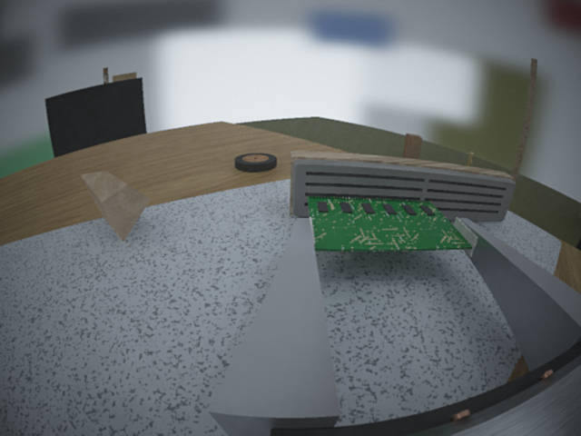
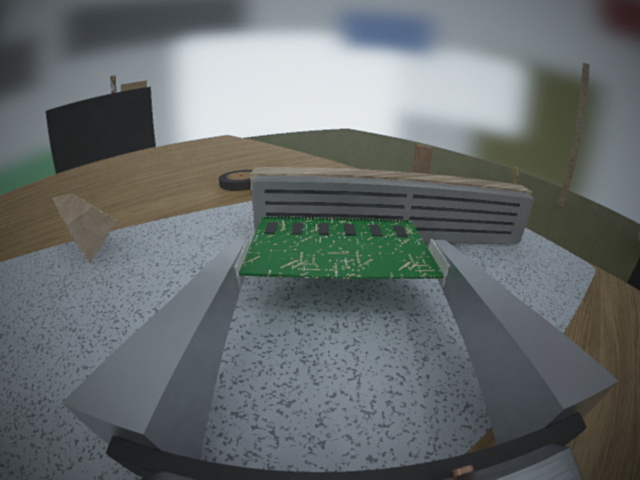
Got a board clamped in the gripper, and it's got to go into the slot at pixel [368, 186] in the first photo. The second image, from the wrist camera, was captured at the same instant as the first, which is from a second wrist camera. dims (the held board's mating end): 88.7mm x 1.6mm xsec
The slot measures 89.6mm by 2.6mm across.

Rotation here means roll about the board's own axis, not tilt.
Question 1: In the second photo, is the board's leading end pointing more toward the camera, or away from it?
away
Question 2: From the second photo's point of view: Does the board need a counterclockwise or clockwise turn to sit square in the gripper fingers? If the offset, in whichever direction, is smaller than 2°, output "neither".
neither
